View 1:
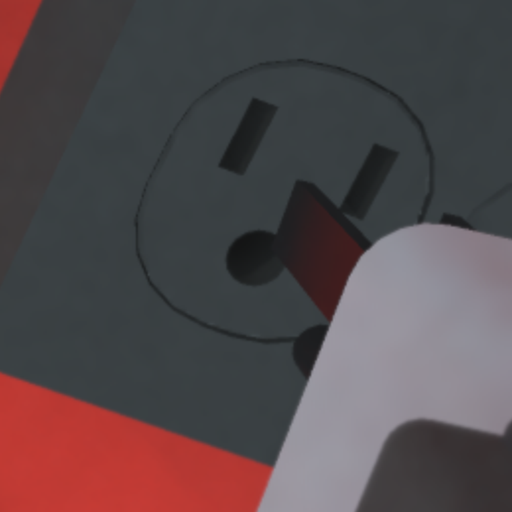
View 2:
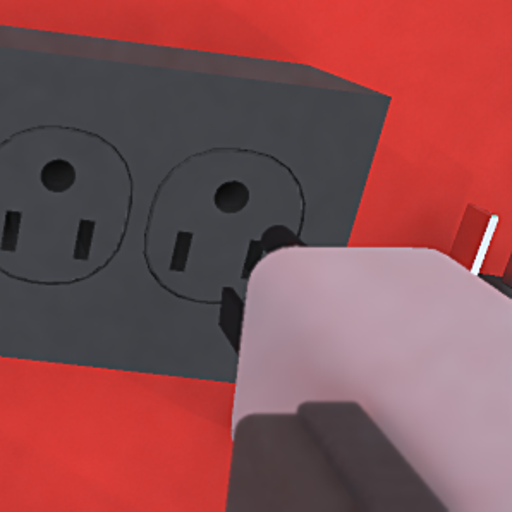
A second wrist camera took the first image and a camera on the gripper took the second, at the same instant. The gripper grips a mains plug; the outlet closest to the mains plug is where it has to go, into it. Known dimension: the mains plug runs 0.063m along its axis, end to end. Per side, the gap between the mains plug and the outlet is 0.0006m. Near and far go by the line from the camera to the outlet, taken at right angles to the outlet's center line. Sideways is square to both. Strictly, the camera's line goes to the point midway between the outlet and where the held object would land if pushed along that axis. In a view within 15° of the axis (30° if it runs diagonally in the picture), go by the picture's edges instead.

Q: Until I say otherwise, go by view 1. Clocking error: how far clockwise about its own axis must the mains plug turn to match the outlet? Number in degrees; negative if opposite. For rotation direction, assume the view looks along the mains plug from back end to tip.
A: 7
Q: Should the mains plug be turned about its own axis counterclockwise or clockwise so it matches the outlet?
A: clockwise
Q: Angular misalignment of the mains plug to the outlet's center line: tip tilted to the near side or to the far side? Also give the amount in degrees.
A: near side, 1°
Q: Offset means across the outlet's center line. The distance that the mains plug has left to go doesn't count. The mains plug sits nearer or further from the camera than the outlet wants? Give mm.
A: Nearer, 1.1 mm.
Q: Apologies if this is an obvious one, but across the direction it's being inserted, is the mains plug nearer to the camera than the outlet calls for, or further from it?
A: nearer
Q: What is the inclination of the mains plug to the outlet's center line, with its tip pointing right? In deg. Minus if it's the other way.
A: 0
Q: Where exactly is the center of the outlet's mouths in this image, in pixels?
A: (284, 206)
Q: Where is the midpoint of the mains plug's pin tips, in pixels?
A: (341, 284)
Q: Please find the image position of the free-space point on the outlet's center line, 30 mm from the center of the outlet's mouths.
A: (447, 399)
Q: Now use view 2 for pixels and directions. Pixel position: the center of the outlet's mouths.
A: (223, 228)
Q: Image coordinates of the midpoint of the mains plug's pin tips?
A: (270, 274)
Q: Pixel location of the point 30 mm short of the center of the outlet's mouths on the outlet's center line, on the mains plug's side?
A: (314, 332)
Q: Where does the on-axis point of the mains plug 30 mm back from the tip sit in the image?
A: (395, 418)
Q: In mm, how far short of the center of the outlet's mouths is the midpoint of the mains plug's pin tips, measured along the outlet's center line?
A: 15.2 mm
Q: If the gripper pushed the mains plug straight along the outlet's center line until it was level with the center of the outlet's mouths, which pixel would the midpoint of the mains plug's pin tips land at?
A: (230, 229)
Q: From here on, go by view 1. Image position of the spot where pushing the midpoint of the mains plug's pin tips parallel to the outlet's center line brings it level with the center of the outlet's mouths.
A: (272, 201)
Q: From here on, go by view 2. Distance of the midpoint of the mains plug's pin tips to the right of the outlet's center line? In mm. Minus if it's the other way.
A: 0.8
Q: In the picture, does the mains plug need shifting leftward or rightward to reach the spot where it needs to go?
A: It needs shifting leftward.
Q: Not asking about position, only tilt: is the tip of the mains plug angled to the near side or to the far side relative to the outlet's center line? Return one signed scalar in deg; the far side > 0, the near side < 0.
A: 1
